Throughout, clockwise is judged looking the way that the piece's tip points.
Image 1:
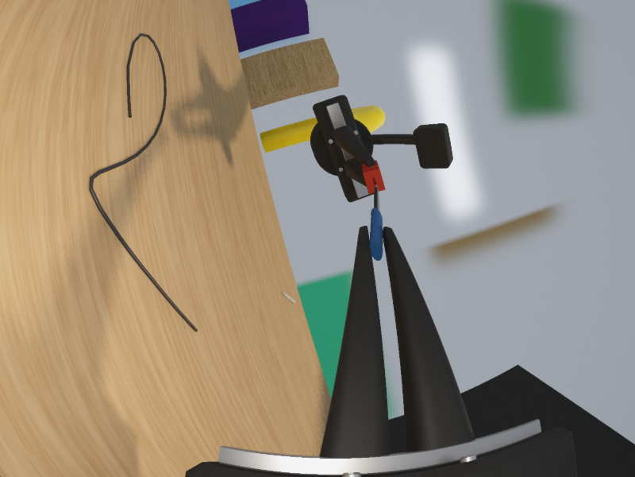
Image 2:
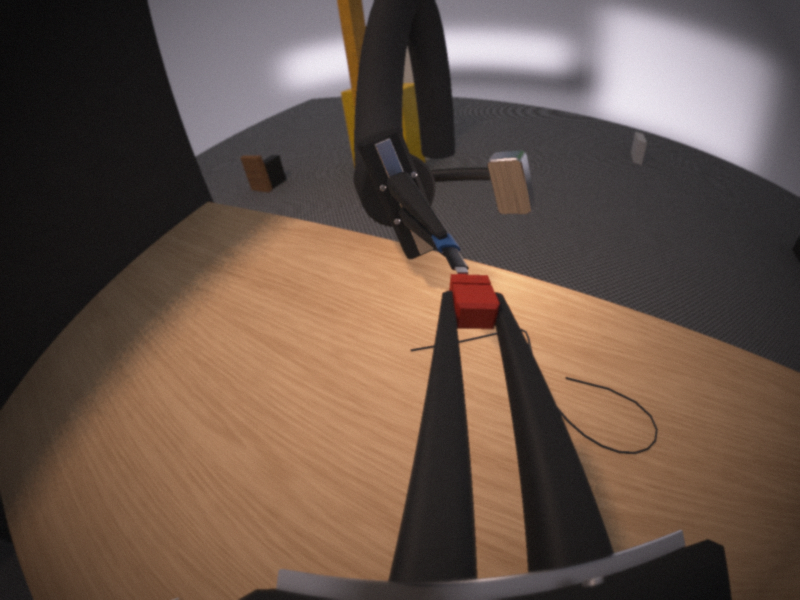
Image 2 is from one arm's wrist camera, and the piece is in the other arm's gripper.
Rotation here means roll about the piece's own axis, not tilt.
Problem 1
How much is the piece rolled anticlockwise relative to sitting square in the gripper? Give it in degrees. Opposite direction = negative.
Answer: 22

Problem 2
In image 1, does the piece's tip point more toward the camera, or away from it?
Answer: away
